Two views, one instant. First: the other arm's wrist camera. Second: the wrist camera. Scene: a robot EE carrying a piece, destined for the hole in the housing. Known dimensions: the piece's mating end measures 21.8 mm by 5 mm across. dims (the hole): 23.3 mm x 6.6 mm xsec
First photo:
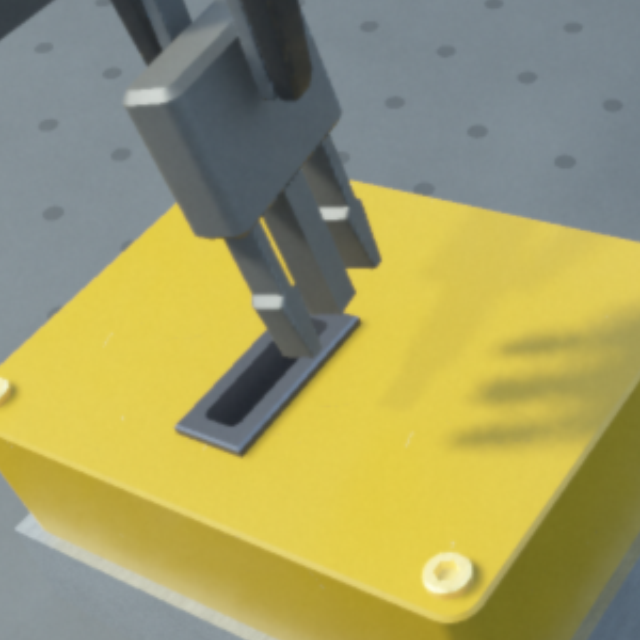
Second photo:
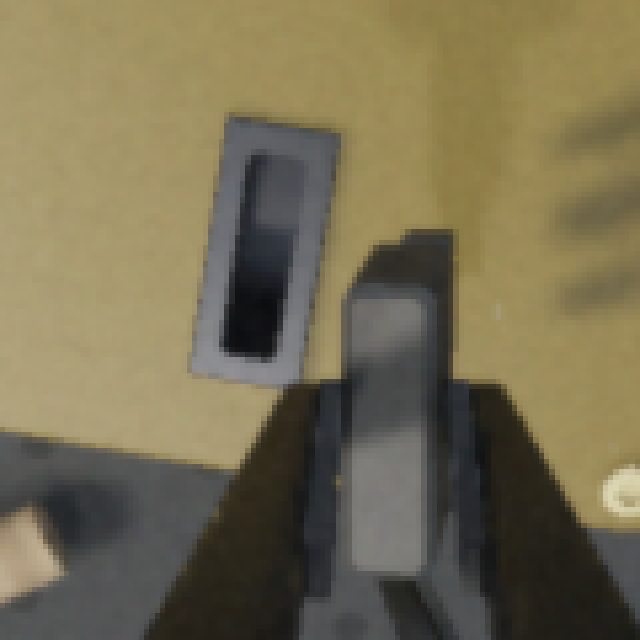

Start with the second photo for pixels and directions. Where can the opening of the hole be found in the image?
(262, 258)
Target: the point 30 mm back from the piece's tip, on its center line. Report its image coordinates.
(397, 413)
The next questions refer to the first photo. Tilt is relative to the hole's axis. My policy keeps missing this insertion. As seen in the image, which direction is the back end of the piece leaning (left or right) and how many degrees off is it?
Left, 4.1 degrees
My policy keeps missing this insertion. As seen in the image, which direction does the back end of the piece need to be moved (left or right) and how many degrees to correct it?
Right, 4.1 degrees
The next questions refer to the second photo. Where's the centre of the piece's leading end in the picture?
(431, 324)
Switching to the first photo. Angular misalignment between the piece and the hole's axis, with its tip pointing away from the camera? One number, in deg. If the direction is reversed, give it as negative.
-5.4
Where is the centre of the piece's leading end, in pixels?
(334, 306)
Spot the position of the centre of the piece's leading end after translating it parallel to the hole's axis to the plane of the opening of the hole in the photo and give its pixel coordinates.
(368, 399)
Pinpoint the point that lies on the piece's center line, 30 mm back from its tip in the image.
(233, 90)
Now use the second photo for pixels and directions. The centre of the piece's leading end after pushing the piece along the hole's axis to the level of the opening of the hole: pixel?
(428, 282)
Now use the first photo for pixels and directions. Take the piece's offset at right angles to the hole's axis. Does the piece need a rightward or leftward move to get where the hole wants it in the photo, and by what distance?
Leftward, 12 mm
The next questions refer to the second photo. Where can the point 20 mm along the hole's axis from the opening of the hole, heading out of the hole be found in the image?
(249, 306)
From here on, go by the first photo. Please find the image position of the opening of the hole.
(267, 368)
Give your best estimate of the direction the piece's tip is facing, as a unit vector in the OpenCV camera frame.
[0.29, 0.66, 0.70]
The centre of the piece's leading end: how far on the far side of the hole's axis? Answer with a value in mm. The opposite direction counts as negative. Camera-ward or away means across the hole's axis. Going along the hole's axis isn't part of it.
-14
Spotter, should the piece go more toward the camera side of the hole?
No
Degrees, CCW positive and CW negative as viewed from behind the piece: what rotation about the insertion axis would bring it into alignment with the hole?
-9.6°
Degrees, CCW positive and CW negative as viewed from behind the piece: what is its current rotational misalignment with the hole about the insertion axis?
9.6°
